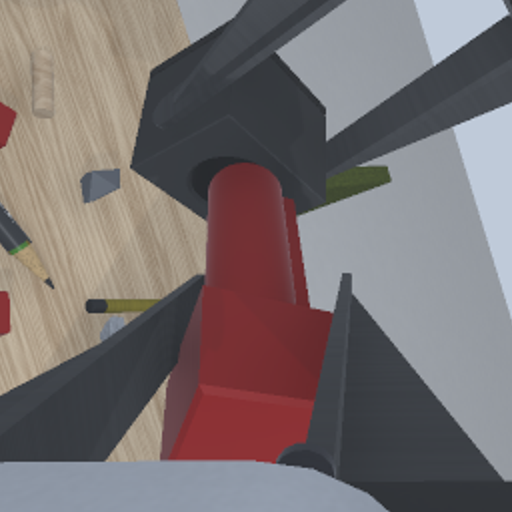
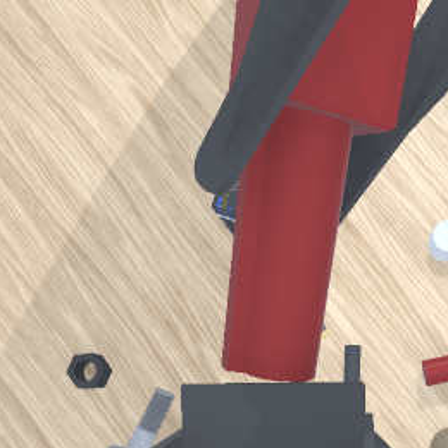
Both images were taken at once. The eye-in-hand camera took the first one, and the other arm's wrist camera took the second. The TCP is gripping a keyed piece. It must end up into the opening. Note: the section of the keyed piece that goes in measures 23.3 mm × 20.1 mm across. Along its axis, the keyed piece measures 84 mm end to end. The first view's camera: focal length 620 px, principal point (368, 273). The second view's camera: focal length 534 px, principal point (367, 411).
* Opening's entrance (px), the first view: (232, 187)
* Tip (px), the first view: (245, 194)
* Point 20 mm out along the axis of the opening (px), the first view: (226, 246)
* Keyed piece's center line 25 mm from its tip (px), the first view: (248, 249)
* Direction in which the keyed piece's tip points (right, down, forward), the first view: [-0.17, -0.63, 0.75]
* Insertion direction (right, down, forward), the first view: [-0.04, -0.85, 0.53]
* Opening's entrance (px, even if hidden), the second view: (284, 384)
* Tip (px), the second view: (275, 370)
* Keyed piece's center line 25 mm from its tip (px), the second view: (288, 270)
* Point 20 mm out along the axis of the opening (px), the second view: (283, 307)
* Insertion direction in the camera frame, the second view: [0.01, 1.00, 0.03]
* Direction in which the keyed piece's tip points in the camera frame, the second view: [-0.18, 0.94, 0.30]
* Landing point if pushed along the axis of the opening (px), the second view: (276, 384)
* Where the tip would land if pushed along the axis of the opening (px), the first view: (246, 185)

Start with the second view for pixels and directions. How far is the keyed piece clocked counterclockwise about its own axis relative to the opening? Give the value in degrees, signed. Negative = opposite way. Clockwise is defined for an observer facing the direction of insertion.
32

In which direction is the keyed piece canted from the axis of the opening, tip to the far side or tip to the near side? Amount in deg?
18° to the far side

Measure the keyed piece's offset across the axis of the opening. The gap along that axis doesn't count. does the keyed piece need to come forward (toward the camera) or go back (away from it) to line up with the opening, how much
back, 3.5 mm

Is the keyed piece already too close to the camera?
Yes

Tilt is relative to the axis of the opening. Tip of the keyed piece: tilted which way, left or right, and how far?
8° to the left

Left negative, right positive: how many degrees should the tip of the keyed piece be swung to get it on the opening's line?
8°
